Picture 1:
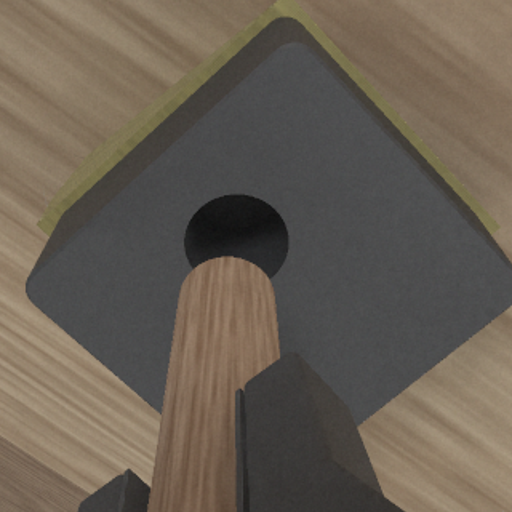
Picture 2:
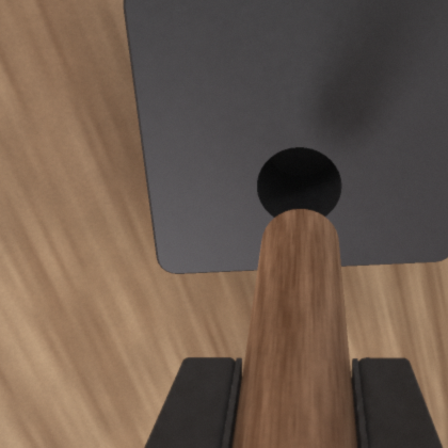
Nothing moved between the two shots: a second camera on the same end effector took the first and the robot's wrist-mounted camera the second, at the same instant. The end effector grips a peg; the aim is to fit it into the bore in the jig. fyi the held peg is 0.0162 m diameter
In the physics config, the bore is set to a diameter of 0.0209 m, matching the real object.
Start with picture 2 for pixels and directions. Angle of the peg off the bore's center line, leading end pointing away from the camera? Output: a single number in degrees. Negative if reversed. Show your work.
If it were straight, the peg would be seen about 29° from end-on
It's seen about 29° from end-on
Its back end leans 29 - 29 = 0°
Answer: 0
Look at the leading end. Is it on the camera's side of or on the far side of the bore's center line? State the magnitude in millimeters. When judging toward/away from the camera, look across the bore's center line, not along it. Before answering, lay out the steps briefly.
Picture 2: leading end at [300, 243], bore at [299, 186]
Picture 1: leading end at [227, 300], bore at [236, 243]
Let g be the gap along the axis, d the offset away from picture 2's camera, and s the offset to the right in picture 2
s ≈ 0.6 mm
In picture 2 it looks 11.9 mm out along the axis: 0.41 g + 0.91 d = 11.9
In picture 1 it looks 9.6 mm out along the axis: 0.42 g - 0.7 d + 0.58 s = 9.6
Solving: g = 25.0 mm, d = 1.8 mm
Answer: Far side, 1.8 mm
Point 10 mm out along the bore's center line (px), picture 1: [236, 265]
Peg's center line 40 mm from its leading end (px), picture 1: [222, 463]
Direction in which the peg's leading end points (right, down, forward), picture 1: [-0.04, -0.28, 0.96]
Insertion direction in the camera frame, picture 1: [-0.04, -0.29, 0.96]
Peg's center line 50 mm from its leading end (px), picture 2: [295, 428]
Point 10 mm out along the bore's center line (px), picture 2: [298, 204]
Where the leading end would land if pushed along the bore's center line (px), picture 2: [301, 193]
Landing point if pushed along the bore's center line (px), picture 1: [228, 238]
